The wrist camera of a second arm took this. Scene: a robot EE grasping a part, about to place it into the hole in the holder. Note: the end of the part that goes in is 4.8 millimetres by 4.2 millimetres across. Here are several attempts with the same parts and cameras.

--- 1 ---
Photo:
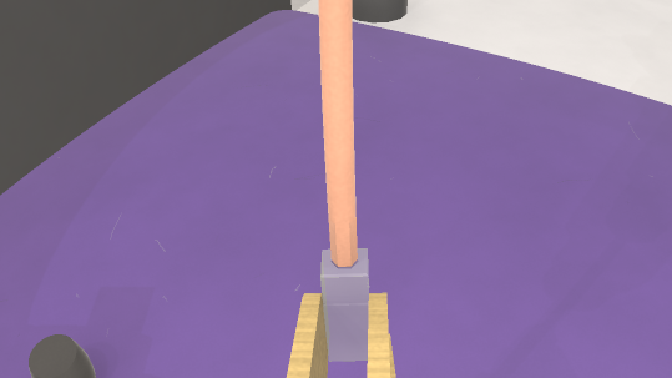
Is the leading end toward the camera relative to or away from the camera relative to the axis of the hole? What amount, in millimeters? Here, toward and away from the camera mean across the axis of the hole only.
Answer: 0.0 mm
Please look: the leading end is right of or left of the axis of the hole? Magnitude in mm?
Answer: 0.0 mm
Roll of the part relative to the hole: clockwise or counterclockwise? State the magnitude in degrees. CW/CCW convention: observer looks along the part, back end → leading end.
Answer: 0°

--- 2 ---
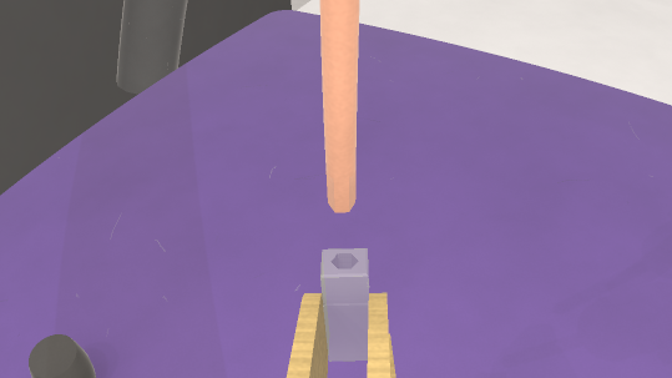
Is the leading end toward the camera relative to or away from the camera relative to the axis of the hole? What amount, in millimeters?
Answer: 1.8 mm away
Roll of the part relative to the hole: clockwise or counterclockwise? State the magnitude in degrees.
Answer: 2° counterclockwise

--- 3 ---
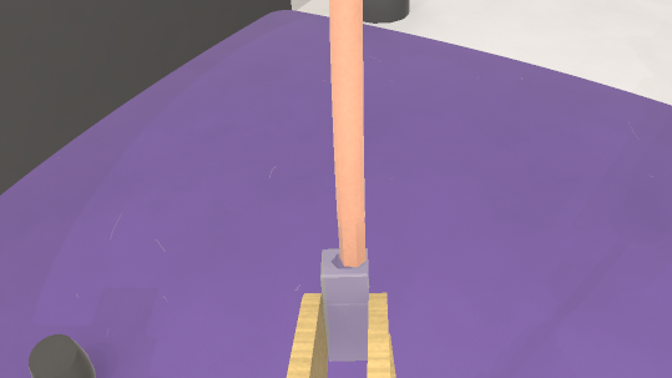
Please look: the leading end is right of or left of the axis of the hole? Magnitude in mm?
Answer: 1.5 mm right
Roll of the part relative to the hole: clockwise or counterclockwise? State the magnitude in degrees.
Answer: 11° clockwise
